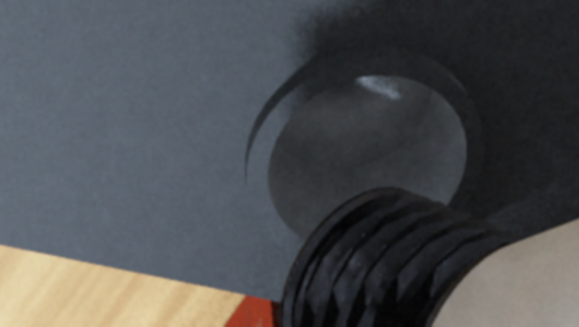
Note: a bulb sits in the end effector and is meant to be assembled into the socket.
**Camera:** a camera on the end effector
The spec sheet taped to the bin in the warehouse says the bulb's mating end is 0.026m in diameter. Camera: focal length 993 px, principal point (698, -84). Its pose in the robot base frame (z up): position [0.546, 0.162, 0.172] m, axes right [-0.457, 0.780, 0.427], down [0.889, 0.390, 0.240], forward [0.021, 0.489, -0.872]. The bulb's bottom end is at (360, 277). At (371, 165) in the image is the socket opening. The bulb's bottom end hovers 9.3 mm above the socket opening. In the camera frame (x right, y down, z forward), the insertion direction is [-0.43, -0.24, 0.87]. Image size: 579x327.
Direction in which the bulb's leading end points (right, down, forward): [-0.82, -0.13, 0.55]
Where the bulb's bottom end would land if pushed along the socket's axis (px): (352, 241)
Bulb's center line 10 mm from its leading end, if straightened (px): (370, 322)

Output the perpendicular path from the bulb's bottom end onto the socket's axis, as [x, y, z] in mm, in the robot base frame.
[-11.5, -2.6, 0.0]

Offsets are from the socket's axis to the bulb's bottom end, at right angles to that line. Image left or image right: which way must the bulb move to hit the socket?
Image right

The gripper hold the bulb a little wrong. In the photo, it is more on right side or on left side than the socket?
Left side

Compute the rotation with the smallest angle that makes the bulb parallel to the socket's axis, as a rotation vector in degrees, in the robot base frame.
[26, 16, 0]

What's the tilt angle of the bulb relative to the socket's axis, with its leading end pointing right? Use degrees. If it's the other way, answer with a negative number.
-30.0

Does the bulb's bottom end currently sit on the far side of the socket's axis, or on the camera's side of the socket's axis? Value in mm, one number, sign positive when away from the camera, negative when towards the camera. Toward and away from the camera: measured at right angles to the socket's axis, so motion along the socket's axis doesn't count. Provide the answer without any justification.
11

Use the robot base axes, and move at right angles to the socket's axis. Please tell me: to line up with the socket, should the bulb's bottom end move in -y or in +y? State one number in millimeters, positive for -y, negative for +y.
3
